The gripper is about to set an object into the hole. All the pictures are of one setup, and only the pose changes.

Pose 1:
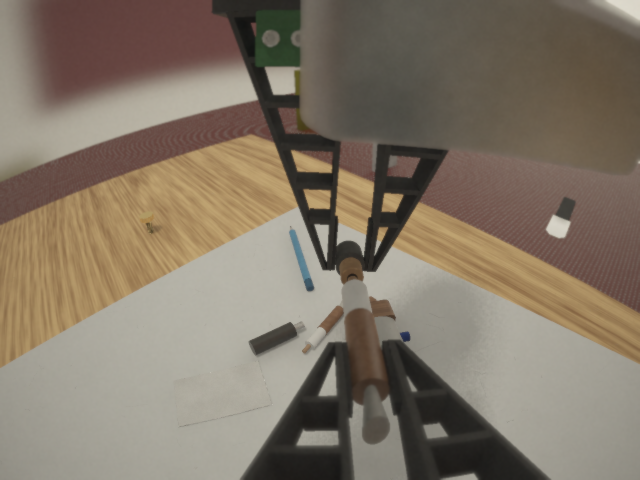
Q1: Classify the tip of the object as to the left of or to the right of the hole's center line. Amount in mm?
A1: 0 mm
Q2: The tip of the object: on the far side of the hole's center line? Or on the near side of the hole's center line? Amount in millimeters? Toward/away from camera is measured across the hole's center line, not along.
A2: 0 mm
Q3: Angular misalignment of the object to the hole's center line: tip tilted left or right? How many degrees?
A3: 0°
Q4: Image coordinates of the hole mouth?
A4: (352, 278)

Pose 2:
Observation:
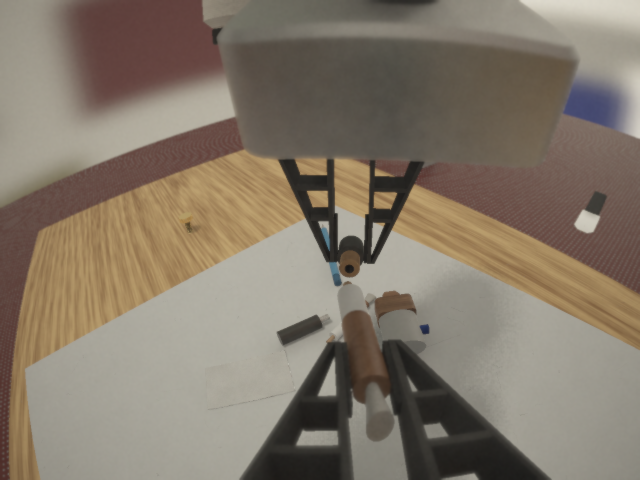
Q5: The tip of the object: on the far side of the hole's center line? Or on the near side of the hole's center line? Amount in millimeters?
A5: near side, 2 mm
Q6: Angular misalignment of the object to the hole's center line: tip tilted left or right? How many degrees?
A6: left, 8°
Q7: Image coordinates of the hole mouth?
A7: (349, 268)

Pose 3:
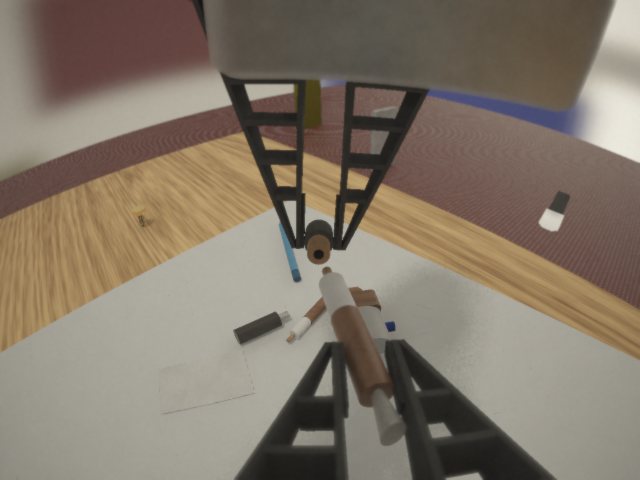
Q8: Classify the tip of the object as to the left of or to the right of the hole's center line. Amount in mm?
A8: right, 3 mm
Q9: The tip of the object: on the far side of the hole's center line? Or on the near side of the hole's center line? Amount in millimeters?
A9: far side, 4 mm
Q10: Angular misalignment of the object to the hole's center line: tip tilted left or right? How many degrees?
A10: left, 12°
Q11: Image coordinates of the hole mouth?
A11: (318, 254)

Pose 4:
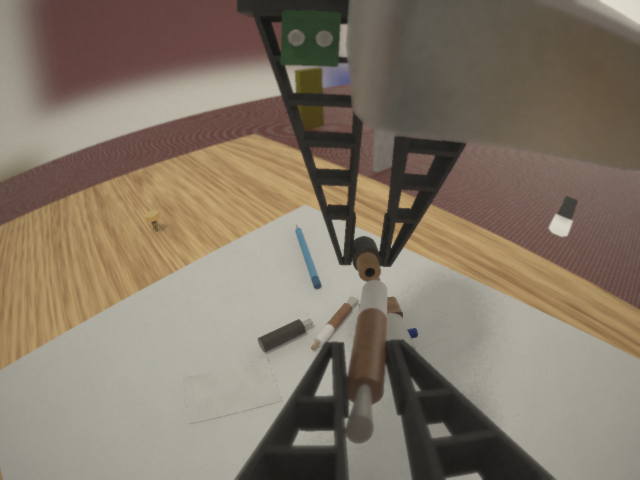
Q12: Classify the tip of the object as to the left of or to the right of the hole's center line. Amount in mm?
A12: right, 1 mm
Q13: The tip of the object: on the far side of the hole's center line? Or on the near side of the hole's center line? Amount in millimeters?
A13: far side, 1 mm
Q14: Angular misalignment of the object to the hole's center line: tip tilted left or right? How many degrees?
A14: right, 10°
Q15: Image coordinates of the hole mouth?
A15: (369, 272)
